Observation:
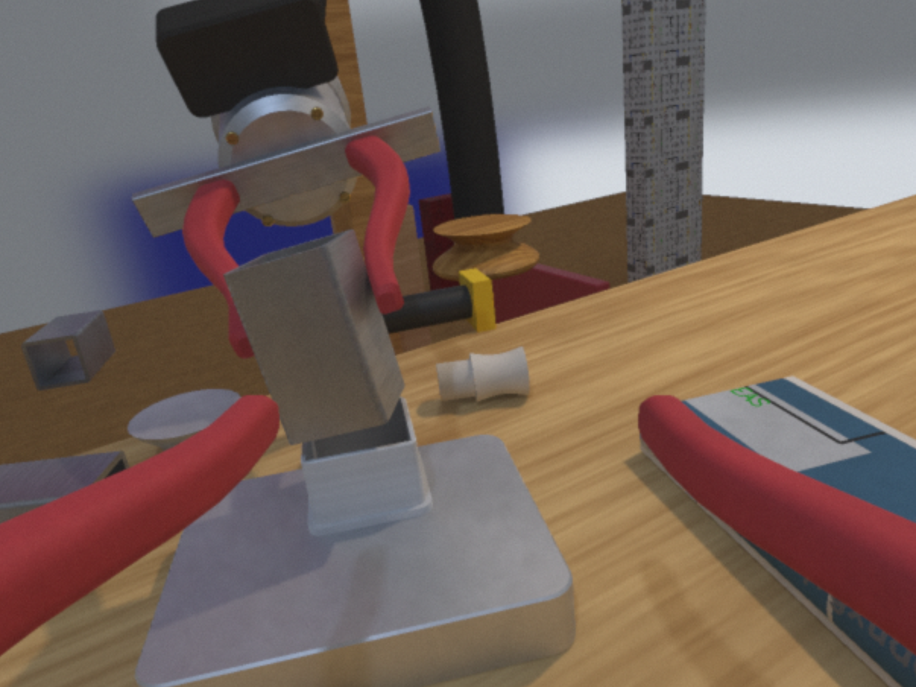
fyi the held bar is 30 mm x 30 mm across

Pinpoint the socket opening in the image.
(356, 426)
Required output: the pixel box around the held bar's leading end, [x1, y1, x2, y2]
[287, 383, 406, 446]
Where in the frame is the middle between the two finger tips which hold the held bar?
(318, 324)
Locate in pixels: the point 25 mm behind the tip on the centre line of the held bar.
(322, 335)
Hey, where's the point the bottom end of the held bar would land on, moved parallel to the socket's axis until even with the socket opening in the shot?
(354, 434)
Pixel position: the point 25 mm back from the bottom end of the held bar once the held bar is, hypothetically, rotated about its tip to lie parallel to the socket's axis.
(335, 334)
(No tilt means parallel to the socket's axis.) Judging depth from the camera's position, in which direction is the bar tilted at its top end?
Away from the camera's position
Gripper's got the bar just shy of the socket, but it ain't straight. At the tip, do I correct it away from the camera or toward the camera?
Away
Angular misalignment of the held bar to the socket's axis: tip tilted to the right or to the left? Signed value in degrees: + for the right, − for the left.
+8.5
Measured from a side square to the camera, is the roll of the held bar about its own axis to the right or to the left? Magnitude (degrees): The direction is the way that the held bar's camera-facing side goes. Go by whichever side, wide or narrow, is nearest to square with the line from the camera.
21.7° left
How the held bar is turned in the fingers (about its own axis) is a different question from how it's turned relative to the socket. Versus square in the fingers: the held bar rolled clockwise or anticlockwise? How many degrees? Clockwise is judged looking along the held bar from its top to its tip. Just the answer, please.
15.6° clockwise
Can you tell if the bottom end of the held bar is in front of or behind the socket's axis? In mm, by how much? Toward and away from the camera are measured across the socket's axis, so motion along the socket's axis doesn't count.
5 mm in front
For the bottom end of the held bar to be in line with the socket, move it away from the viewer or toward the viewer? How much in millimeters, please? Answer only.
5 mm away
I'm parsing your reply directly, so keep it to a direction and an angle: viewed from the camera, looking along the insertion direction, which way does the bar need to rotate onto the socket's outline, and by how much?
counterclockwise 15.6°
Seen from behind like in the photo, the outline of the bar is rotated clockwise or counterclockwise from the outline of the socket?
clockwise
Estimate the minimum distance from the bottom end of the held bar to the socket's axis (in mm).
5
